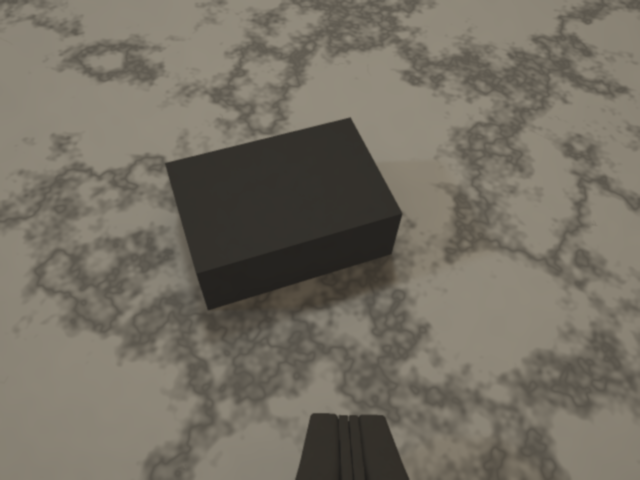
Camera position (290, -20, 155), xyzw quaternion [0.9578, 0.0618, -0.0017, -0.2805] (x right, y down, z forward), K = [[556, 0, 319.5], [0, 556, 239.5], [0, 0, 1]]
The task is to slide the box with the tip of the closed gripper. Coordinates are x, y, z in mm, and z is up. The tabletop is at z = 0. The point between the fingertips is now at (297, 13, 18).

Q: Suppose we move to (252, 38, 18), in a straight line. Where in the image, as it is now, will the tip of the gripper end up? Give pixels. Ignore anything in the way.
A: (186, 316)

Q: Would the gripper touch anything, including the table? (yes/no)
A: no

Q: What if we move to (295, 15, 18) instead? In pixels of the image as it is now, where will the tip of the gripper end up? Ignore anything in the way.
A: (338, 426)

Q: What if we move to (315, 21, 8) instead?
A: (413, 420)

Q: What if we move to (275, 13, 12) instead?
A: (257, 430)
